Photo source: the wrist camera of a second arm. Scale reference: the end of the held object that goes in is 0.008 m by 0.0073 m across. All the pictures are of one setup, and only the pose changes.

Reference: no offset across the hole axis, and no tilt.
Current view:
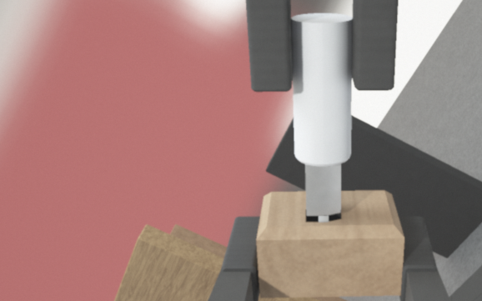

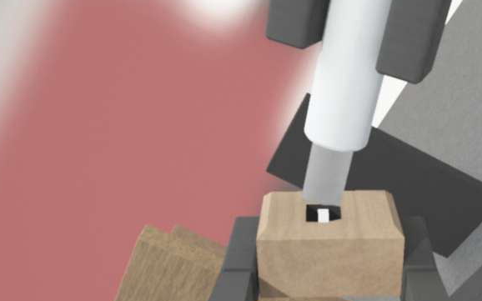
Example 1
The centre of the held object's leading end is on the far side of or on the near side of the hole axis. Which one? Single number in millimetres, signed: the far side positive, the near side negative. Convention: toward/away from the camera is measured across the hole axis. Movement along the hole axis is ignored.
-12.0

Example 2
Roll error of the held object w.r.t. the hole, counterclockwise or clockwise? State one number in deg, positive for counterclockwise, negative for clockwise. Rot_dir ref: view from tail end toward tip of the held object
-8

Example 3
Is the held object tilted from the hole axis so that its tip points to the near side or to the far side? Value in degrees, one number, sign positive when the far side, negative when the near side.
+4

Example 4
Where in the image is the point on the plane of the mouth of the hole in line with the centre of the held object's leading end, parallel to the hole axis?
(323, 240)

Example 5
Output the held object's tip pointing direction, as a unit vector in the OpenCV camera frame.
[-0.20, 0.85, 0.48]

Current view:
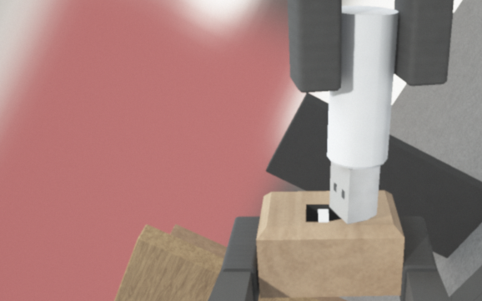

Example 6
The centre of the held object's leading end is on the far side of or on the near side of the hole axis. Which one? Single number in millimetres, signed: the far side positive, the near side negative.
-7.0

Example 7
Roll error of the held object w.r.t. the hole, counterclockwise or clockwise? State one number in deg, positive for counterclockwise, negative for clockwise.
+24

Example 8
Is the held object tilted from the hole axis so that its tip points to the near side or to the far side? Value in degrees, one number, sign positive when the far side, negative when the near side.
0

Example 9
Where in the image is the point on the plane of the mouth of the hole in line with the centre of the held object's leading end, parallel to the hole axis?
(353, 228)

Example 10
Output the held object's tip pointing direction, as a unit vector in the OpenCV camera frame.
[-0.03, 0.90, 0.43]

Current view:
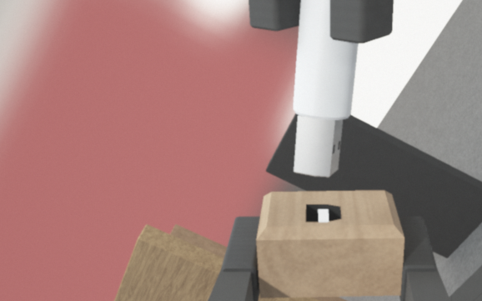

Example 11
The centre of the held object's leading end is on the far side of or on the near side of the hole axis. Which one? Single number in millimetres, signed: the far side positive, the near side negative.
-1.3

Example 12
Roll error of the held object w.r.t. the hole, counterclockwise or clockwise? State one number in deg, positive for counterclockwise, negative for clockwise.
-20

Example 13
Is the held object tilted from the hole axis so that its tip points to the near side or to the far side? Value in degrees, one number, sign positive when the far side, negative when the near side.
-6

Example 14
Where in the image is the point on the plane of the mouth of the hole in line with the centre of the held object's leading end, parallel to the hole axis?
(317, 215)

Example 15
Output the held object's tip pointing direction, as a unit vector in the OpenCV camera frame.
[-0.09, 0.94, 0.33]

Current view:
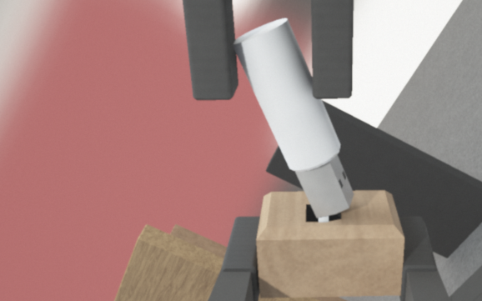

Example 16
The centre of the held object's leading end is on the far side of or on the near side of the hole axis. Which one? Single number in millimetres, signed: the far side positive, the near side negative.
+0.1

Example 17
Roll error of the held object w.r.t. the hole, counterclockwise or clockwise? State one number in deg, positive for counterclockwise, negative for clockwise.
-15

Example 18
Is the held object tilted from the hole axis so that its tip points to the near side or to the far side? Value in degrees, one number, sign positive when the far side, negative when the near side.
0

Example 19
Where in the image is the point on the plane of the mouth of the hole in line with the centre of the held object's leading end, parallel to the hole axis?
(336, 212)

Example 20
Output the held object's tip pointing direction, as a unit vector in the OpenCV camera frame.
[0.37, 0.83, 0.41]

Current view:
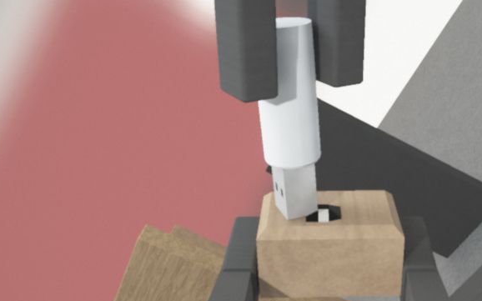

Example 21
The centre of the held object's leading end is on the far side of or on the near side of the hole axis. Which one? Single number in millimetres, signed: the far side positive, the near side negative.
+1.0

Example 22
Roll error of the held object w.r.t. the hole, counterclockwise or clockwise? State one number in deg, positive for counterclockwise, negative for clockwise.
+22

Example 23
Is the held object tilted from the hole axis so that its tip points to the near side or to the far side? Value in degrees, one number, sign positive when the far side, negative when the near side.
0

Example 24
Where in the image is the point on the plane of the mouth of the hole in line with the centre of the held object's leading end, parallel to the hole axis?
(297, 211)

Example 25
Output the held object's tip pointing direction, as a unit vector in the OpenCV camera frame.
[0.05, 0.90, 0.44]

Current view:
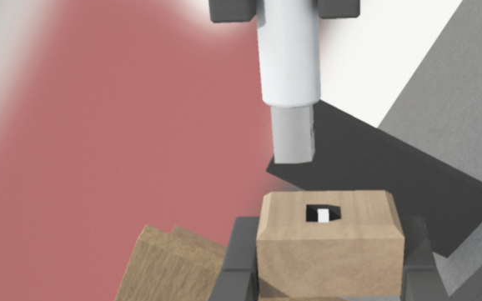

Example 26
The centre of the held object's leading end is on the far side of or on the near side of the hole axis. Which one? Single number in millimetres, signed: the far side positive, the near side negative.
-0.4

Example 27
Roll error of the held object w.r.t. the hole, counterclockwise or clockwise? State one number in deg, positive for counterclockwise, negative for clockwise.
-6

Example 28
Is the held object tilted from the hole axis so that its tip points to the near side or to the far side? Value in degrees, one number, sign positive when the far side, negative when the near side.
-3

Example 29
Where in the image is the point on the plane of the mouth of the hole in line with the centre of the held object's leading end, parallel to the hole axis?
(297, 214)

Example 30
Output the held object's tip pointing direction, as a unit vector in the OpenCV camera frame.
[0.03, 0.92, 0.40]

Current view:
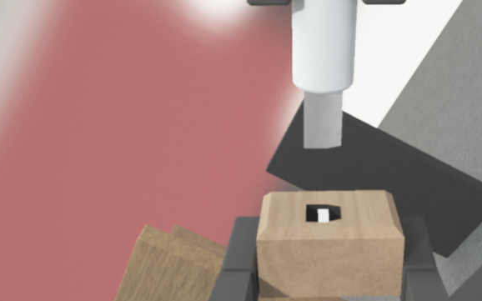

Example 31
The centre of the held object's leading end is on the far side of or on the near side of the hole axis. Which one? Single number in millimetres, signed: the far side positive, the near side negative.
-1.7

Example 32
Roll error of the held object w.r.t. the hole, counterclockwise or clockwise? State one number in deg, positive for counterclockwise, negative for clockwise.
0

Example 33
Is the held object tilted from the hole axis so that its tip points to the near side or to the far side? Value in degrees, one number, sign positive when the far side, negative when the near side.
+5

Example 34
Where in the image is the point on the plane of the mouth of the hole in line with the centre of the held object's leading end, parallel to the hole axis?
(322, 216)

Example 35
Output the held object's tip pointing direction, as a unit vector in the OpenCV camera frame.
[-0.03, 0.86, 0.52]
